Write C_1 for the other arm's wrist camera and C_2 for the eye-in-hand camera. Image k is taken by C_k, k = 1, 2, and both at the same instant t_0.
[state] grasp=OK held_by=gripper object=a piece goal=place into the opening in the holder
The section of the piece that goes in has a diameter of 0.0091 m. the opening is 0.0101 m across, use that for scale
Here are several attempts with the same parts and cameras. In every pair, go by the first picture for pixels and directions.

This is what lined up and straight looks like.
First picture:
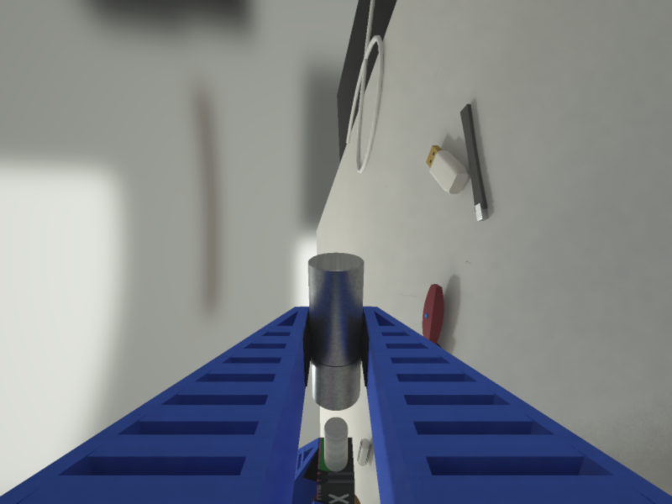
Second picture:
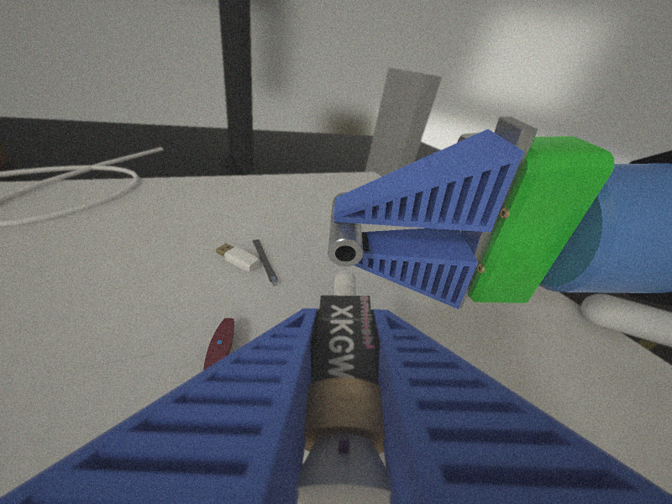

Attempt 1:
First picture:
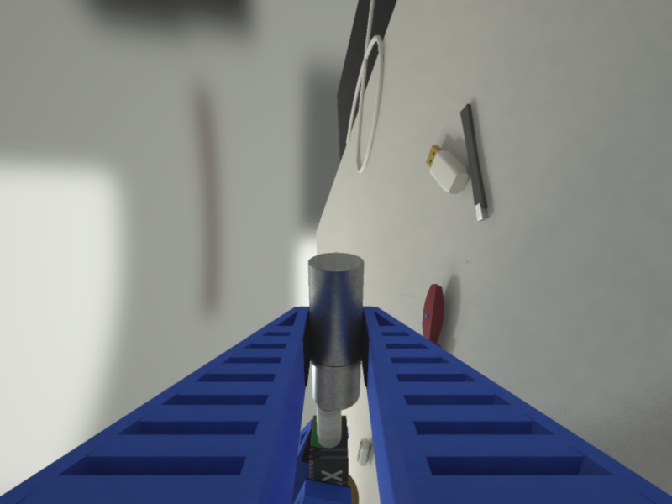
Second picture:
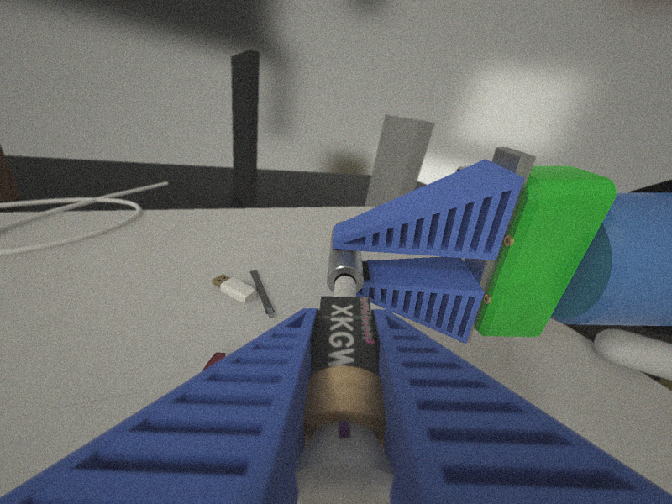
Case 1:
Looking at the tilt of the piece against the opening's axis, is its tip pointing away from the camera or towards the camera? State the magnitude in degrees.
0.0°
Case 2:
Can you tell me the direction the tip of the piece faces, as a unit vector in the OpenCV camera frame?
[-0.01, -0.96, -0.28]
